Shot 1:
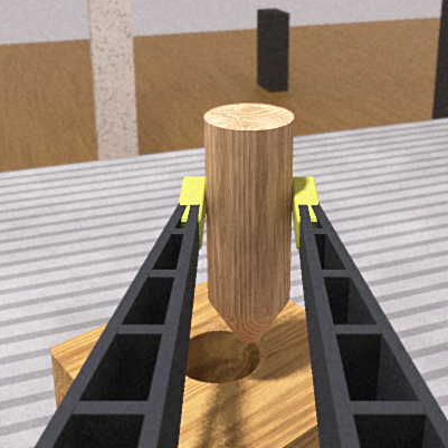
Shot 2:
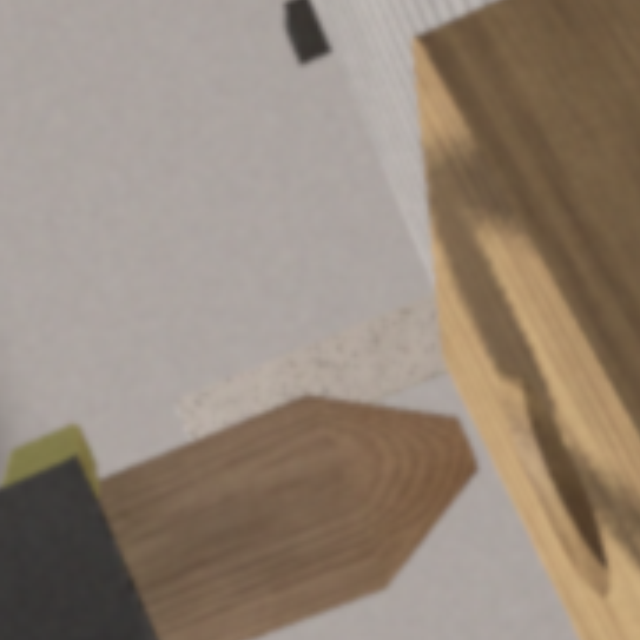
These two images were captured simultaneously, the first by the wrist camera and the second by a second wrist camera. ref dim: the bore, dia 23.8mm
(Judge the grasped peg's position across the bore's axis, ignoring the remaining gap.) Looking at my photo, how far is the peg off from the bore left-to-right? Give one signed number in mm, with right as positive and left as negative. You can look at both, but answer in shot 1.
+8 mm
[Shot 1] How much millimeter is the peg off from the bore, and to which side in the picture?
8 mm to the right
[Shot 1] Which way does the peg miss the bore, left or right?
right
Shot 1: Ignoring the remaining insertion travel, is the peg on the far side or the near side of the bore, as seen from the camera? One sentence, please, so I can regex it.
It is on the near side.
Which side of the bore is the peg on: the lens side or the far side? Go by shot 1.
the lens side
